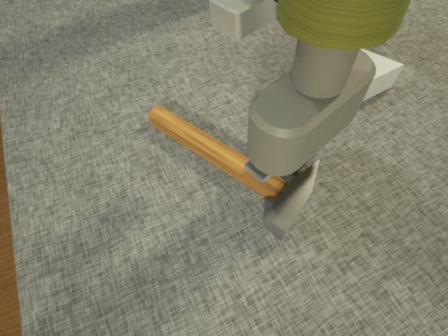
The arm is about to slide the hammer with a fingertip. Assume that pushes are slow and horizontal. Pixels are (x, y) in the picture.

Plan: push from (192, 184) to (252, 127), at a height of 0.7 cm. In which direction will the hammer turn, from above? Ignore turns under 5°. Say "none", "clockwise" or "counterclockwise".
clockwise
